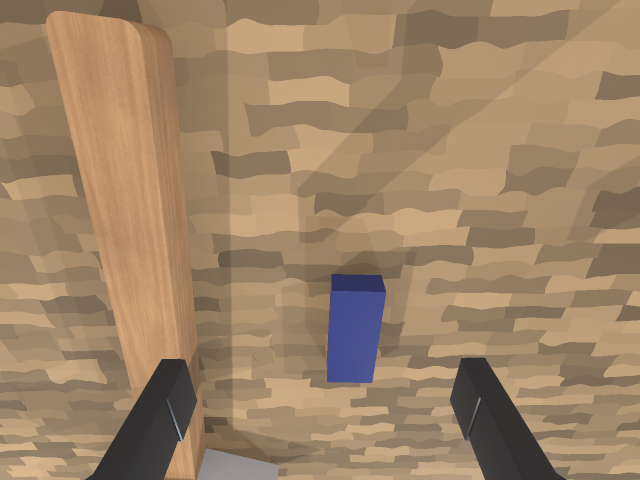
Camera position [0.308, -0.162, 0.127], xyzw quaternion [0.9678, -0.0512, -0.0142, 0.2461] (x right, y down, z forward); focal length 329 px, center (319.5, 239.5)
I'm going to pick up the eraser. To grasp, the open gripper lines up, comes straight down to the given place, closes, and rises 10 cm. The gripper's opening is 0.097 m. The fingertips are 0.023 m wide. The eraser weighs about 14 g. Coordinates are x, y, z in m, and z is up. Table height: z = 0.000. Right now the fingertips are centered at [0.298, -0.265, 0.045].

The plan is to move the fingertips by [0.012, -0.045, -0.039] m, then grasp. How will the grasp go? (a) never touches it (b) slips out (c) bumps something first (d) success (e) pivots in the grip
d

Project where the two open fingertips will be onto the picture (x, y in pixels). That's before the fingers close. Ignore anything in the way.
[262, 374] and [443, 373]

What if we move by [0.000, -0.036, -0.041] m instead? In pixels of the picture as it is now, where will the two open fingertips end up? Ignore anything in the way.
[237, 360] and [420, 359]

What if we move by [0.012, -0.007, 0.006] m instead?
[224, 407] and [494, 406]
